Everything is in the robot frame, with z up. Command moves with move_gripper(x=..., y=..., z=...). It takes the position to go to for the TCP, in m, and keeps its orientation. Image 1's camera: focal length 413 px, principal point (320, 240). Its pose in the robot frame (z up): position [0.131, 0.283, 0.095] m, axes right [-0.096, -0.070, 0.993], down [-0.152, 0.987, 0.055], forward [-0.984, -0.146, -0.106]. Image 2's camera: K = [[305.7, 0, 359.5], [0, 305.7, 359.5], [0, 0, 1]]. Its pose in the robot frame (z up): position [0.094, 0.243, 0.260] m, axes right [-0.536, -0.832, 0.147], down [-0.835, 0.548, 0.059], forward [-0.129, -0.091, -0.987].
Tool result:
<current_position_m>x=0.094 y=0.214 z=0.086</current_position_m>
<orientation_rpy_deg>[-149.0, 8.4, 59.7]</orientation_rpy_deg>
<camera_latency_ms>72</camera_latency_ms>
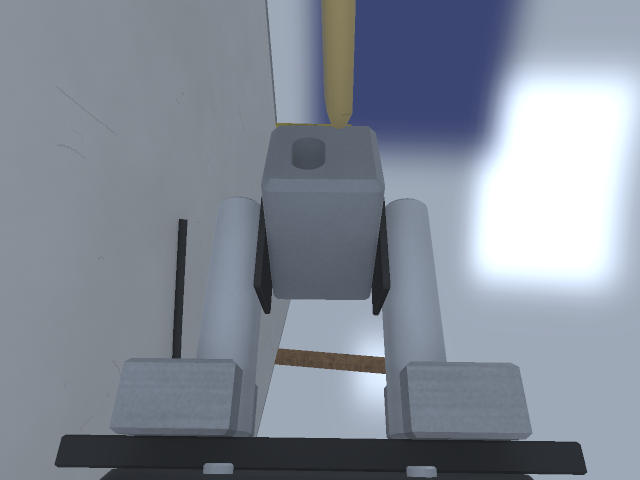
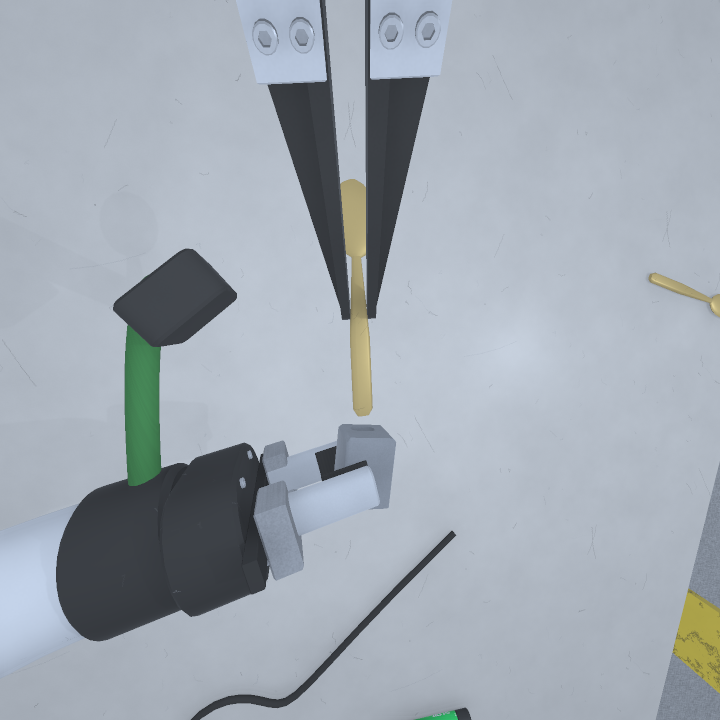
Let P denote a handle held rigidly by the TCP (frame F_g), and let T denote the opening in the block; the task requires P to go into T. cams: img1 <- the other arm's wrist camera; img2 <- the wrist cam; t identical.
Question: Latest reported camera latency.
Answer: 72 ms
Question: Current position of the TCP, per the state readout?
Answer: x=0.094 y=0.214 z=0.086
